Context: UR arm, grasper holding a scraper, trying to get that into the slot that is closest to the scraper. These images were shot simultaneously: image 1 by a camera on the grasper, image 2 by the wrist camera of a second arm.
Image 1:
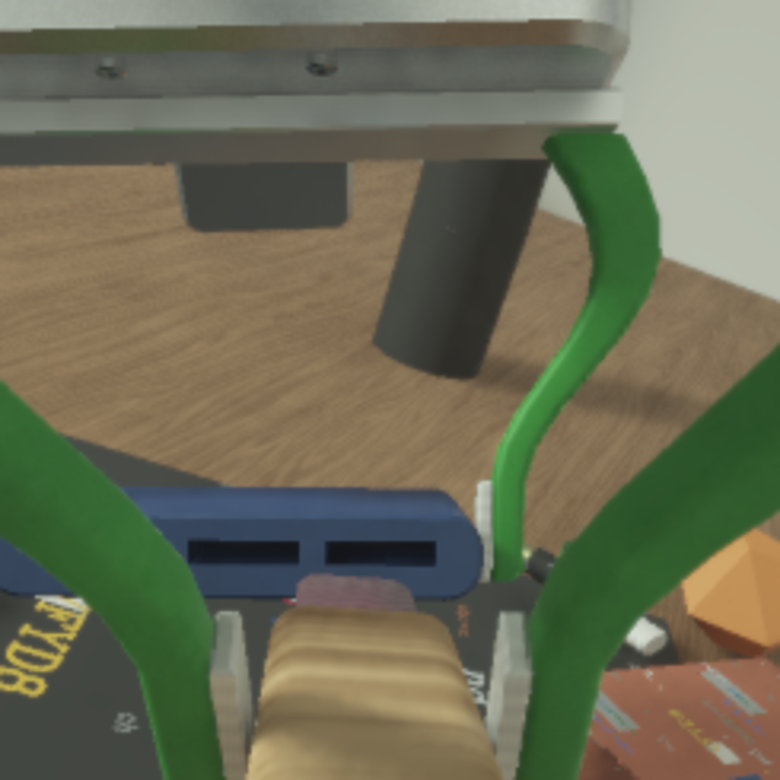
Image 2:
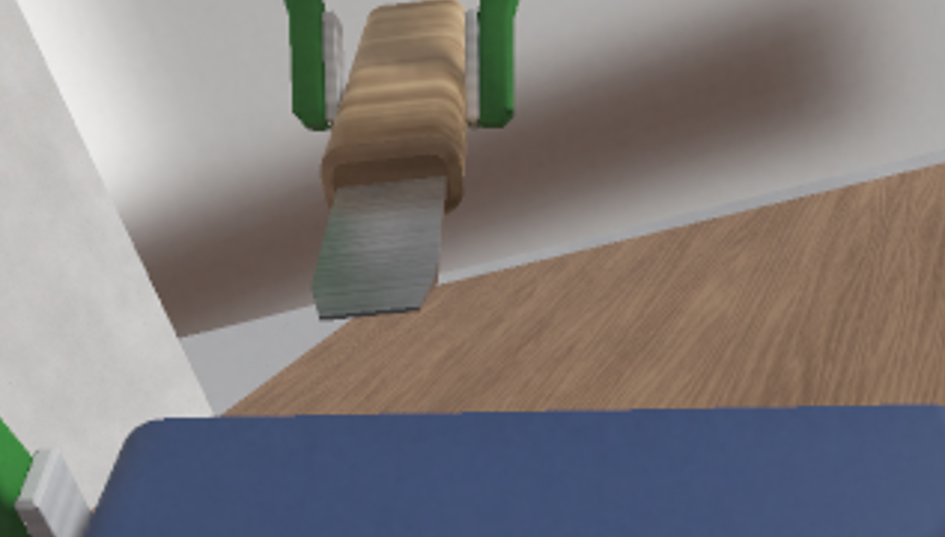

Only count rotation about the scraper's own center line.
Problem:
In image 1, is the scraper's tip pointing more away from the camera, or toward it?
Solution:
away
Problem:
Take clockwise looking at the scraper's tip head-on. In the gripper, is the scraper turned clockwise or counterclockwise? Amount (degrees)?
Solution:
counterclockwise, 5 deg
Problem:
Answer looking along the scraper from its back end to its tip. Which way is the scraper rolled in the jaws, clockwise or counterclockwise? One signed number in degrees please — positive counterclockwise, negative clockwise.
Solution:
-5
